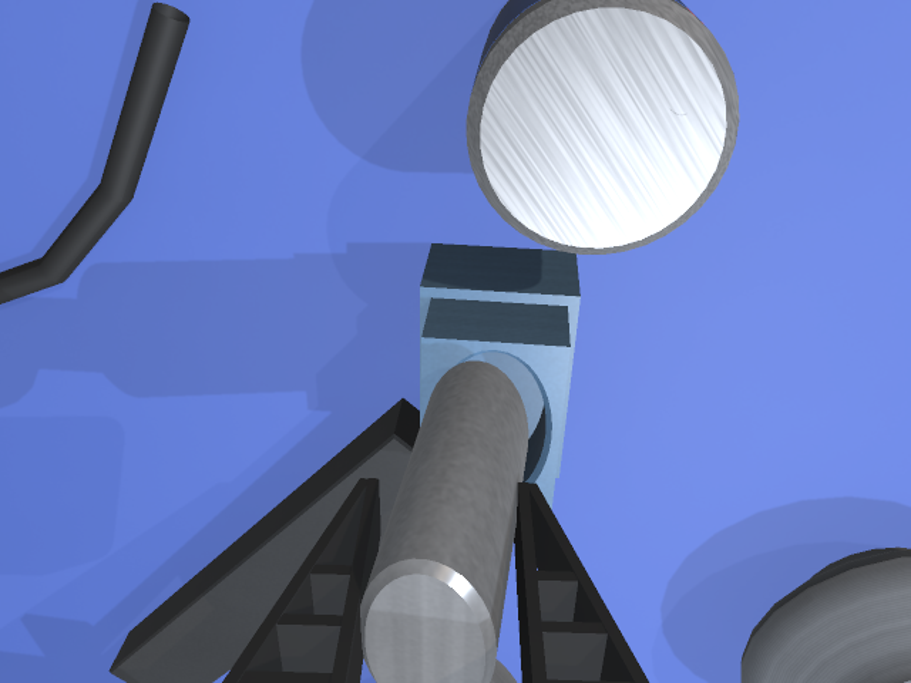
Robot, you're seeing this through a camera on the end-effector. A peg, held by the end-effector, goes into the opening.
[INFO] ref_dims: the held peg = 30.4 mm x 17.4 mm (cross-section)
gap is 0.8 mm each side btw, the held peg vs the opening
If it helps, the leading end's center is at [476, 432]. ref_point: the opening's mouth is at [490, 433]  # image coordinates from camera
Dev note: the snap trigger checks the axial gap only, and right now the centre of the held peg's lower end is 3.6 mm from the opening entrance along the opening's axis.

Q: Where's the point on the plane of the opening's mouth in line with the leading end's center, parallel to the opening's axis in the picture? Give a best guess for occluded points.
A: [478, 419]
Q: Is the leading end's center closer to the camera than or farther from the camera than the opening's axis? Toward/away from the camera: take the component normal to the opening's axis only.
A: Closer
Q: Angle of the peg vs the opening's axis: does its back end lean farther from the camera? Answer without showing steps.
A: Yes
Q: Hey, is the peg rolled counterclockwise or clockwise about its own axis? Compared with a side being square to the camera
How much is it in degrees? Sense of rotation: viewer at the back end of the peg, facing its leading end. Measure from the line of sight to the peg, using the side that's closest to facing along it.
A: Counterclockwise, 9 deg
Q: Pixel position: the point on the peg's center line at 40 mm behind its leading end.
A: [429, 633]
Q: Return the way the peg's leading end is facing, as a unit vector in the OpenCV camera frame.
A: [0.17, -0.53, 0.83]
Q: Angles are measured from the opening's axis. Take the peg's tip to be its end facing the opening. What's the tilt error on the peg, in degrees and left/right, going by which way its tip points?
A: 5° right
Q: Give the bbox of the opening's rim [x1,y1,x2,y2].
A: [435, 355, 546, 502]
